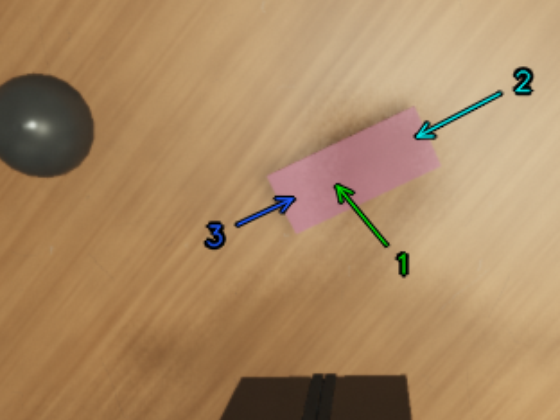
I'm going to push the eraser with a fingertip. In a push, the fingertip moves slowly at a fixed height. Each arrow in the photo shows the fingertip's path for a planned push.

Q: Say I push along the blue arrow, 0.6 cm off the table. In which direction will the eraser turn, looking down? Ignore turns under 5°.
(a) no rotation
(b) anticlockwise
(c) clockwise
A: a
